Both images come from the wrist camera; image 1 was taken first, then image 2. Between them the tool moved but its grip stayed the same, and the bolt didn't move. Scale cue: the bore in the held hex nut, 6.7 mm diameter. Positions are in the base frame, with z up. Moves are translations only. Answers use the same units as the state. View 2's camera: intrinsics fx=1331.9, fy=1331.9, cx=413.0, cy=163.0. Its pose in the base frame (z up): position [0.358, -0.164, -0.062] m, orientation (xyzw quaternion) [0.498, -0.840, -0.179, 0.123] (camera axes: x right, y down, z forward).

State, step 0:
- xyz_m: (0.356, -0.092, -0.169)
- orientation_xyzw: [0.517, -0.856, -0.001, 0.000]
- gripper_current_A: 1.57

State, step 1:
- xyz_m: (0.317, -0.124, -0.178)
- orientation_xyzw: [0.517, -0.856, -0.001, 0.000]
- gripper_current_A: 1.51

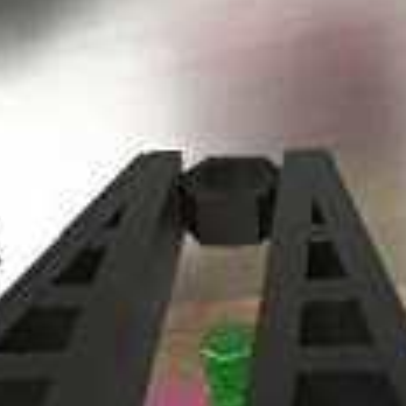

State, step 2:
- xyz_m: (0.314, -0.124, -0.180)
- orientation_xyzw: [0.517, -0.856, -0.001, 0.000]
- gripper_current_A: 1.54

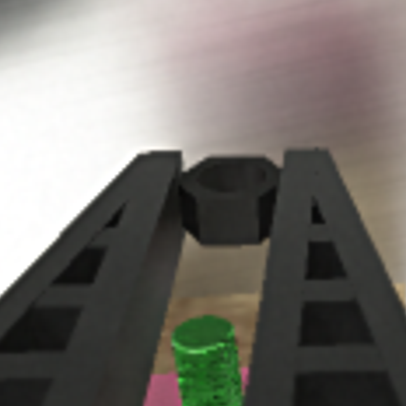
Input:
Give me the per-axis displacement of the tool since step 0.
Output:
(-0.042, -0.032, -0.011)
